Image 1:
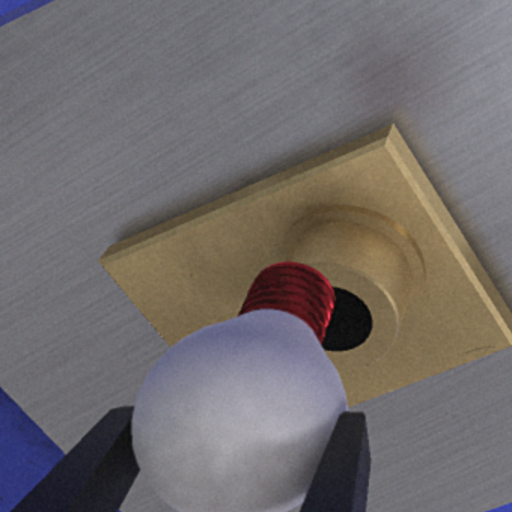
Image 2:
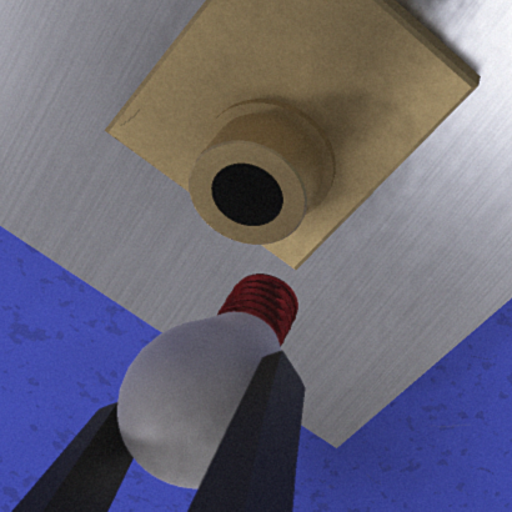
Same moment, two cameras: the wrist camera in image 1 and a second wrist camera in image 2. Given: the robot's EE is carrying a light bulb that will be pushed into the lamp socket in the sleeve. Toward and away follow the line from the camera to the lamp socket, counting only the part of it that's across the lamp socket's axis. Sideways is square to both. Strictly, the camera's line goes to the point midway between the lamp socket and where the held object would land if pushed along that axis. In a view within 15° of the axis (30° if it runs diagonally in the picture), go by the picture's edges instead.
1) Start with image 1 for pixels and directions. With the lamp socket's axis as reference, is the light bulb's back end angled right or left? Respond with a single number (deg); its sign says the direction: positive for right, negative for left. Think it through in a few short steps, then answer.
Leading end at (294, 293)
30 mm back along its center line: (235, 439)
If it were straight, that would be at (226, 436)
The difference has a component of 9.4 px right
At about 8.7 px/mm, that's 9.4 / 8.7 = 1.1 mm
Its back end leans asin(1.1 / 30) = 2° that way, so its leading end points left
Answer: +2
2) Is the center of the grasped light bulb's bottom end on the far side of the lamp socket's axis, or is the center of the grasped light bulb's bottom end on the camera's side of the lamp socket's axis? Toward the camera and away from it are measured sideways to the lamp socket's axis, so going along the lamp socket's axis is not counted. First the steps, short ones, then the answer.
Image 1: leading end at (294, 293), lamp socket at (332, 319)
Image 2: leading end at (266, 300), lamp socket at (247, 195)
Let g be the gap along the axis, d the offset away from image 1's camera, and s the offset to the right in image 1
s ≈ -6.6 mm
In image 1 it looks -1.7 mm out along the axis: 0.62 g + 0.78 d + 0.02 s = -1.7
In image 2 it looks 14.0 mm out along the axis: 0.55 g - 0.71 d + 0.43 s = 14.0
Solving: g = 13.8 mm, d = -13.0 mm
Answer: camera's side
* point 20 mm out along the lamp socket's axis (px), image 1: (299, 400)
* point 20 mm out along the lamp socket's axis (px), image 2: (209, 253)
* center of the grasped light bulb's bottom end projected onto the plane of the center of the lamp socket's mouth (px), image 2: (287, 258)
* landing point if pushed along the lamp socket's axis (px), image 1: (318, 243)
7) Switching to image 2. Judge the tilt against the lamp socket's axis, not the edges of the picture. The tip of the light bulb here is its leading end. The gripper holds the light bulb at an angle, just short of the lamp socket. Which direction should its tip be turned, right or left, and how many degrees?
Left, 2 degrees
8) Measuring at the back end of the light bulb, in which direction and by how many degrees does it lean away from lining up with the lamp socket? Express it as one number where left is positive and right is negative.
+2°
